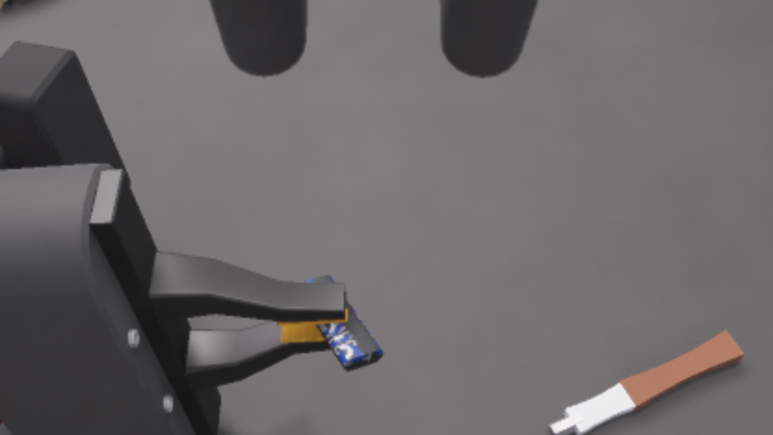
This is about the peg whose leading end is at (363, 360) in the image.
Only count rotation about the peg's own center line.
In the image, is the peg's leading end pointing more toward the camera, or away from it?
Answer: Toward
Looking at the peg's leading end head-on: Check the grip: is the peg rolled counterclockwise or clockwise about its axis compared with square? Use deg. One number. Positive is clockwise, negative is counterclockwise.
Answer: 15
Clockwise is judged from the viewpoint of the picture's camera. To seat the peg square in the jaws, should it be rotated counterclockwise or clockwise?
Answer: Counterclockwise
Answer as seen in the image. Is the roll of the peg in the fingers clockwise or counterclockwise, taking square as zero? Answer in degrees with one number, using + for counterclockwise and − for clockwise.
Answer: -15
